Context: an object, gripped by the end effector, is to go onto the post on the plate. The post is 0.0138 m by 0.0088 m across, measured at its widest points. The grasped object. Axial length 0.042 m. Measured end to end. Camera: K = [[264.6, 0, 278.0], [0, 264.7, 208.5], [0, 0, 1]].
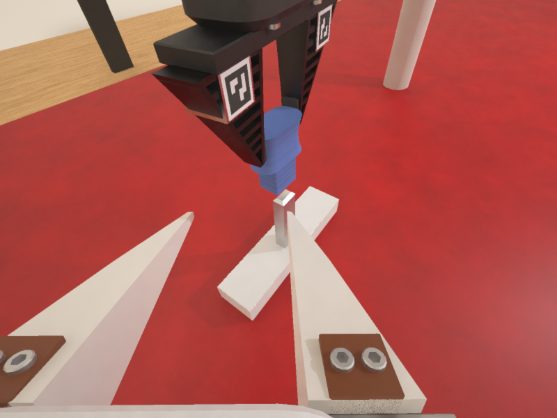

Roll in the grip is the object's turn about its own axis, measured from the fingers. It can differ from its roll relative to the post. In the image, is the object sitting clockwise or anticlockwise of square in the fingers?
clockwise
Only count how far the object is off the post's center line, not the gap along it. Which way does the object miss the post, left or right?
left
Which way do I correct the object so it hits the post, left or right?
right
